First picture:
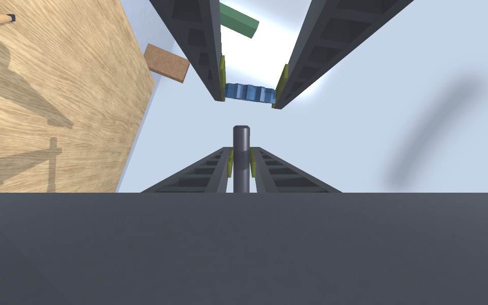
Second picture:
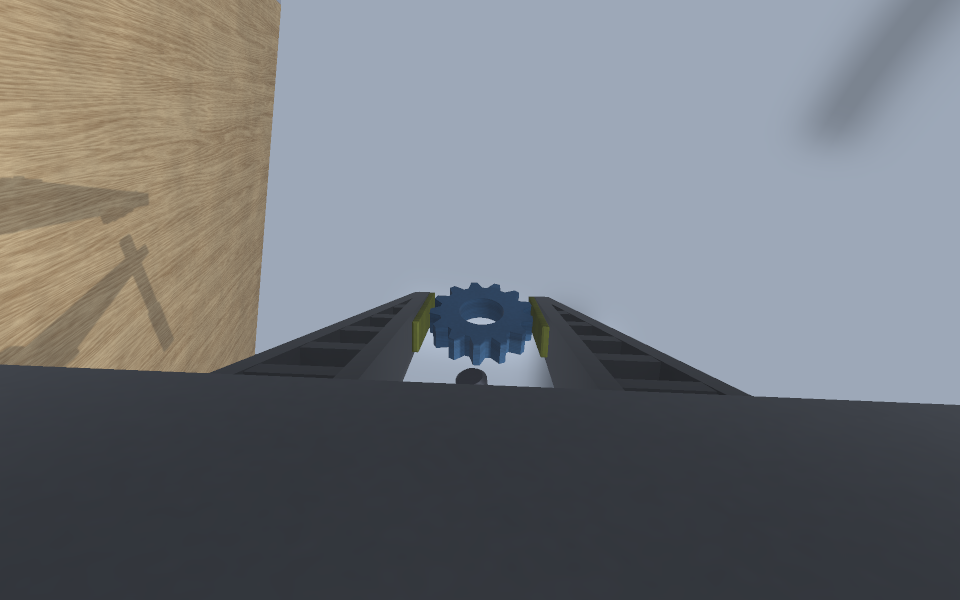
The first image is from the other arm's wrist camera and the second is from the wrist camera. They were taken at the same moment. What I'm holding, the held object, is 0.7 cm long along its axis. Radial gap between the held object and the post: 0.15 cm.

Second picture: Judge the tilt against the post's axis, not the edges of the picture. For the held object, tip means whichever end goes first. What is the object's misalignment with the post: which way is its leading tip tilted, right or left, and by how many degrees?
Left, 7 degrees

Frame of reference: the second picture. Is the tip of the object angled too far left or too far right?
Too far left

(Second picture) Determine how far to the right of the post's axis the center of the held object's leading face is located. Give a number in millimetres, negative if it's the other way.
5

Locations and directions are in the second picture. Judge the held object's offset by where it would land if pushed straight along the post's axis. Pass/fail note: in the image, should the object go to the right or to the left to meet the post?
To the left

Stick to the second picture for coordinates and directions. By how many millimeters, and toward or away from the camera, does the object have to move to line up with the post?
3 mm toward the camera.

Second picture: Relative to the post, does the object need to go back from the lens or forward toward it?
Forward toward the lens, 3 mm.
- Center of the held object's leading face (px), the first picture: [249, 100]
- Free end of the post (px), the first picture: [241, 125]
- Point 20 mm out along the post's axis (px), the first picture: [241, 90]
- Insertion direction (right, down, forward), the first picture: [0.00, 0.98, 0.18]
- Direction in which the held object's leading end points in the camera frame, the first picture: [-0.13, 0.97, 0.18]
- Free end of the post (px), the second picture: [470, 376]
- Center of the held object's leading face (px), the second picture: [480, 330]
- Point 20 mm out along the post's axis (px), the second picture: [463, 325]
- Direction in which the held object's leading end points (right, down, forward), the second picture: [-0.02, 0.82, 0.57]
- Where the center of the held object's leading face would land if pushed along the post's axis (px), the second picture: [485, 366]
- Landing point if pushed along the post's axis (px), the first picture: [249, 125]

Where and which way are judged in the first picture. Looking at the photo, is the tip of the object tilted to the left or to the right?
To the left.
